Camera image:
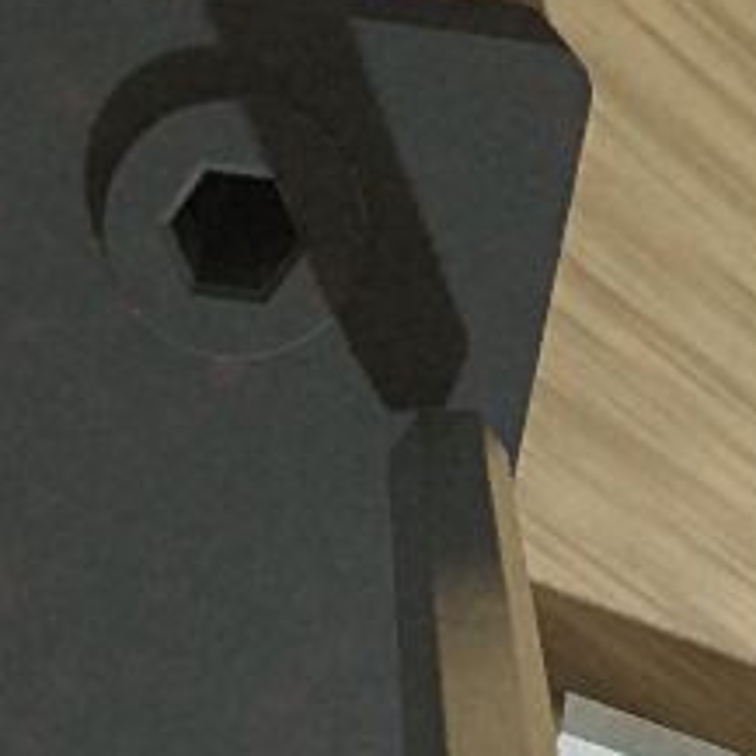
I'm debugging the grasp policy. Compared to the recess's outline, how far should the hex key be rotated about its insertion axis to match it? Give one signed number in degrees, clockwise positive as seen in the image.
8°
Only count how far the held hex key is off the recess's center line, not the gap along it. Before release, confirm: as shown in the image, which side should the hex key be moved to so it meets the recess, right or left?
Left
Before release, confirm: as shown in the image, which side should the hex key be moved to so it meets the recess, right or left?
Left
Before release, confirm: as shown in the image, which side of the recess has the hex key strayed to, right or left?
Right
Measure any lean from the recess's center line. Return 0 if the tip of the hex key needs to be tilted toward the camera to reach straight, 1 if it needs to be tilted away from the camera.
1
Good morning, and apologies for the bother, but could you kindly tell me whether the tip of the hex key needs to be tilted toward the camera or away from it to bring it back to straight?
Away
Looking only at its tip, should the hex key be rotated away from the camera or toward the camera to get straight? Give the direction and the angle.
Away from the camera, 7°
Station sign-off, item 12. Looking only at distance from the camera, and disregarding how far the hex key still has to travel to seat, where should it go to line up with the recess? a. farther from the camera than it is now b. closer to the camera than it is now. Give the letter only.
b
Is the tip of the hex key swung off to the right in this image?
Yes.
